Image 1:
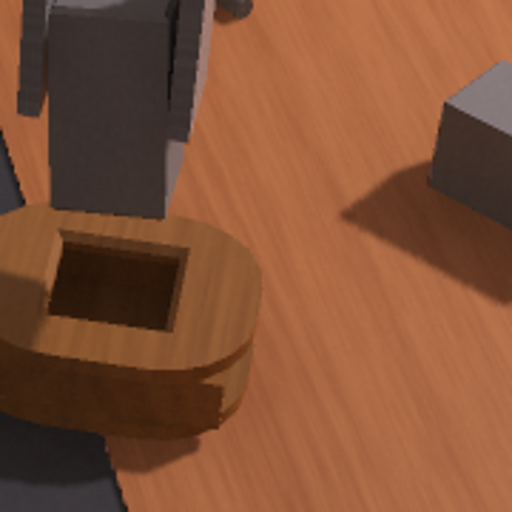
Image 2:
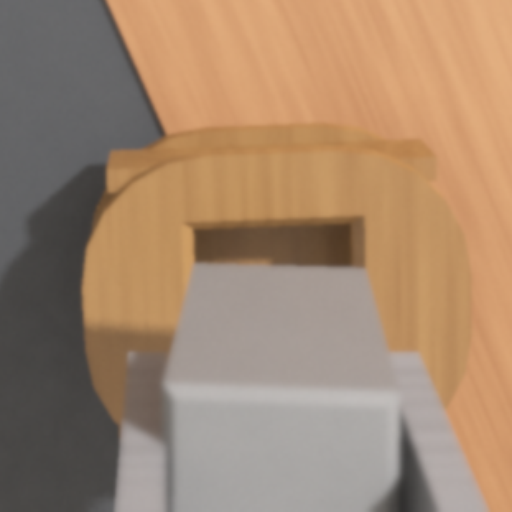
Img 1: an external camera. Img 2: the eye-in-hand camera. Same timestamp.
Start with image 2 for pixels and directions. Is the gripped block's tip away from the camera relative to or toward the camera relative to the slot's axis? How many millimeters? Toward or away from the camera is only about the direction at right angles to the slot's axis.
Toward, 2 mm
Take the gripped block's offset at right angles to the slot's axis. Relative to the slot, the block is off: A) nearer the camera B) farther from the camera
A
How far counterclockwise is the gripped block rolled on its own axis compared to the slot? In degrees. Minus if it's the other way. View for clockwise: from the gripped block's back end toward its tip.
-2
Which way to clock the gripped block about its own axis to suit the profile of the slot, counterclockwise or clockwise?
Counterclockwise
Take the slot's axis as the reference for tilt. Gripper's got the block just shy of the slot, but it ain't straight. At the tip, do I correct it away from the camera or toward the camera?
Toward
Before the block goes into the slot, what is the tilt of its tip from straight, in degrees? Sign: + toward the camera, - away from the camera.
-5°
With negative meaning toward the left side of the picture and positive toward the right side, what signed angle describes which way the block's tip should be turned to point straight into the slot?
-4°
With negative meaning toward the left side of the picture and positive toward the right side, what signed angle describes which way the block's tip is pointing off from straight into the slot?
+4°
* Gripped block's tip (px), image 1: (117,187)
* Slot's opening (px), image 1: (113,279)
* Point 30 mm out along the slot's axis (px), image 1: (128,129)
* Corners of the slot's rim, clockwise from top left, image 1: (63,234), (180,251), (165,326), (44,308)
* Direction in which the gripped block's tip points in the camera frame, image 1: [0.02, 0.76, 0.65]
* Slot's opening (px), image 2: (275,306)
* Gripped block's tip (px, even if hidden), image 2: (278,346)
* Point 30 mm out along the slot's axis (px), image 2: (301,425)
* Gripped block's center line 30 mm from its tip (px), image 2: (279,472)
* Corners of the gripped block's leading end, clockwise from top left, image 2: (202,269), (356,273), (354,424), (201,418)
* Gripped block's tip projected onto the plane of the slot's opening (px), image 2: (266,288)
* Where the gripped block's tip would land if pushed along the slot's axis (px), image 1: (109,270)
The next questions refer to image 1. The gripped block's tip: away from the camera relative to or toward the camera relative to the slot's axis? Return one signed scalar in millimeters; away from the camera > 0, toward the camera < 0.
+2
